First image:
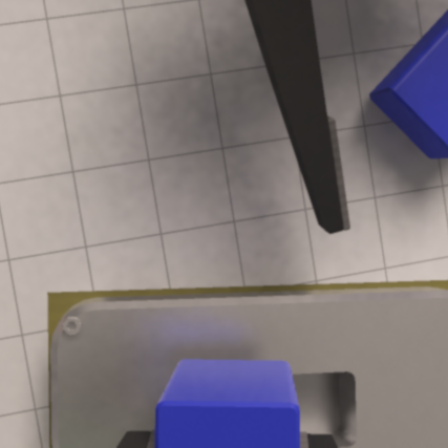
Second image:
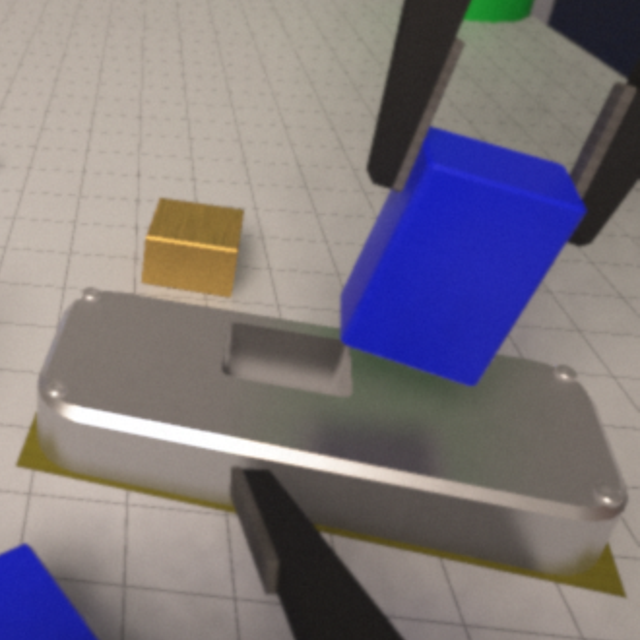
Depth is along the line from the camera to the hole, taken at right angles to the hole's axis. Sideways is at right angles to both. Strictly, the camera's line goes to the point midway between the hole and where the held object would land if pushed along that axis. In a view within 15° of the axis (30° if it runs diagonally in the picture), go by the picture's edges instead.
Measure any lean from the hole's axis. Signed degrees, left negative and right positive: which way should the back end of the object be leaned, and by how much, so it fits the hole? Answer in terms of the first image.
+10°
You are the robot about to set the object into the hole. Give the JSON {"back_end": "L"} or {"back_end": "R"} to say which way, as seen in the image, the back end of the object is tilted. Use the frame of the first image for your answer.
{"back_end": "L"}
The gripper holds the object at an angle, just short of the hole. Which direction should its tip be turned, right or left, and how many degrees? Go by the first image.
Left, 10 degrees
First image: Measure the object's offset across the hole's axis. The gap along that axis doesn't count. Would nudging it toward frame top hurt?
Yes
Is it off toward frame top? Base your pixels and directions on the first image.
Yes
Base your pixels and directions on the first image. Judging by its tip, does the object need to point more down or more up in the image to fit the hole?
down
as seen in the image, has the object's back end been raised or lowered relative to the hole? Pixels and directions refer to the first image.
it's been lowered.
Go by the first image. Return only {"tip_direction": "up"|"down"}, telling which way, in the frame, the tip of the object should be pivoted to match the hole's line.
{"tip_direction": "down"}
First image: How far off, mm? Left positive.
21.1 mm
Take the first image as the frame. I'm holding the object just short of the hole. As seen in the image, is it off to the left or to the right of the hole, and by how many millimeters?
To the left, 21.1 mm
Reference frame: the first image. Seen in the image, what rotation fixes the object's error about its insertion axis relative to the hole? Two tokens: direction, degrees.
anticlockwise 2
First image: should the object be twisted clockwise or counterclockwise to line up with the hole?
counterclockwise
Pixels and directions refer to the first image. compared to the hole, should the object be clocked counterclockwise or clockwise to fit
counterclockwise
